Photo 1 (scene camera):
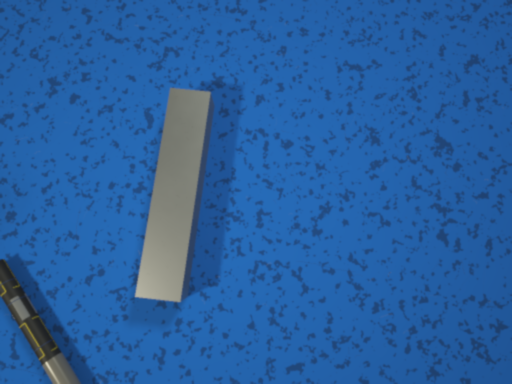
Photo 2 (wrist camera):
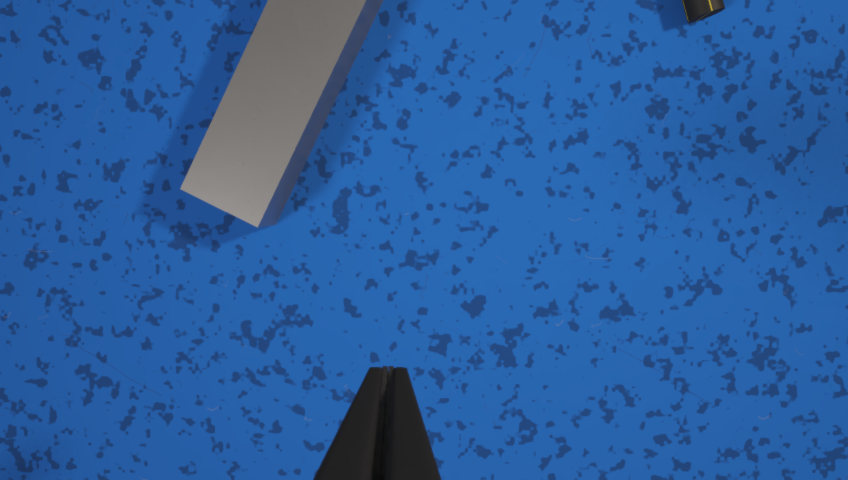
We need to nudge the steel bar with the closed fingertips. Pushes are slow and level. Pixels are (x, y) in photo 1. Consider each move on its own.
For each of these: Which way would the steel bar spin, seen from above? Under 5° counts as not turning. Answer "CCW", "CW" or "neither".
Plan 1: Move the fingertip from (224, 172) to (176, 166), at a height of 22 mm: CCW
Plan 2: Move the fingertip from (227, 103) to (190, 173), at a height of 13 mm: CCW
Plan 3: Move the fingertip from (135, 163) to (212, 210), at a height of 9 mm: CW
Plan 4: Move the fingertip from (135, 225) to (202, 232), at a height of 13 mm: CCW
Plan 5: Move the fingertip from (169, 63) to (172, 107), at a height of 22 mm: neither
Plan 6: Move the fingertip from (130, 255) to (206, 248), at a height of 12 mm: CCW
